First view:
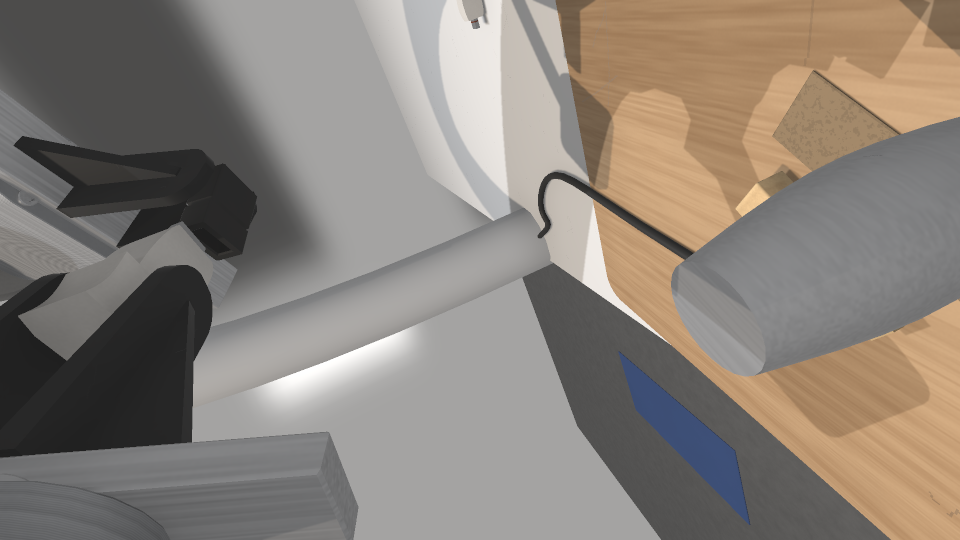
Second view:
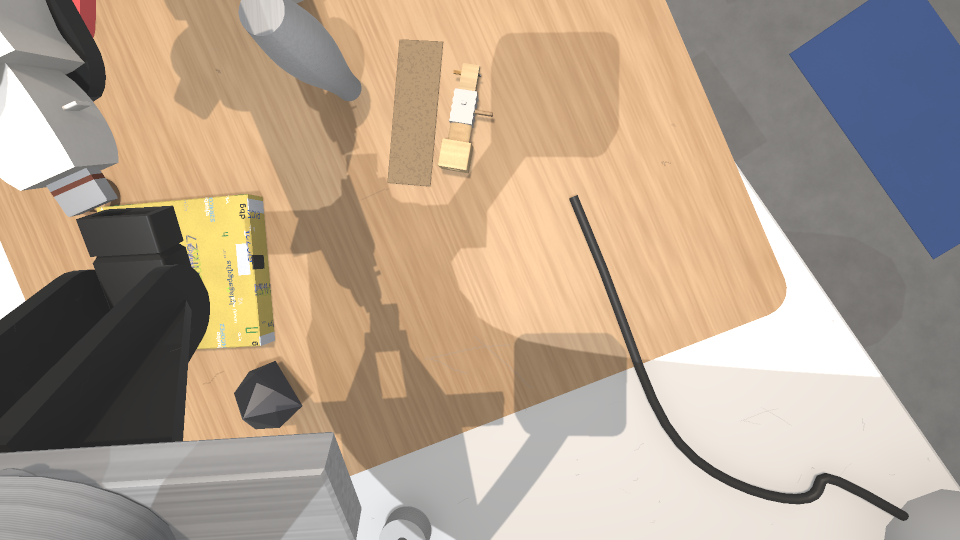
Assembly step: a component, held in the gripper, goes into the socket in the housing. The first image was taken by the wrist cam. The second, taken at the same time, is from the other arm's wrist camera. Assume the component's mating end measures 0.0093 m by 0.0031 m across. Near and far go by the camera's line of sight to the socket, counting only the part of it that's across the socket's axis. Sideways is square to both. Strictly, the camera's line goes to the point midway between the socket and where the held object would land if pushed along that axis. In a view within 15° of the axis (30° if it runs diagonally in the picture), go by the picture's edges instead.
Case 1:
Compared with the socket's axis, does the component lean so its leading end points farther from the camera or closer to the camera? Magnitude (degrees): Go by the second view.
closer, 15°
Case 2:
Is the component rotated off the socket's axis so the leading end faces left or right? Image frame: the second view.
right
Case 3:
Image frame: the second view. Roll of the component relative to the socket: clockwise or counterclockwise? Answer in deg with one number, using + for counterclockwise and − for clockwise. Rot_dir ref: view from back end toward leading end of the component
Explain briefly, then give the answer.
Across its leading end, its midline runs from (75, 215) to (112, 199)
Matched to the socket, that would run from (75, 215) to (111, 199)
So it's rolled about 2° counterclockwise
Final answer: 2
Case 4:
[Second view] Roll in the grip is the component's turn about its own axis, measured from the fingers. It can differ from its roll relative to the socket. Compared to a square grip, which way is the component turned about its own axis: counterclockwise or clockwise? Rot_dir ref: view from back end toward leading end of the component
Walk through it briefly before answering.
Across its leading end, its midline runs from (75, 215) to (112, 199)
Square in the fingers, that would run from (80, 214) to (106, 201)
So it's rolled about 17° counterclockwise
Final answer: counterclockwise
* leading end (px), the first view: (189, 236)
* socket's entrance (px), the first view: (210, 242)
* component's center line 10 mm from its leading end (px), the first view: (170, 257)
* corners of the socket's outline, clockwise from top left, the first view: (189, 233), (202, 229), (230, 251), (217, 254)
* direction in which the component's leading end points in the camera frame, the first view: [-0.06, -0.58, 0.82]
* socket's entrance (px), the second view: (126, 212)
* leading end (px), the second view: (93, 207)
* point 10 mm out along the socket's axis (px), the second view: (110, 164)
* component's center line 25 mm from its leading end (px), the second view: (13, 88)
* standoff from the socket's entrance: 1.6 mm
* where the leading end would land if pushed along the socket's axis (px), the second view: (96, 215)
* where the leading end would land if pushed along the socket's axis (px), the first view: (191, 232)
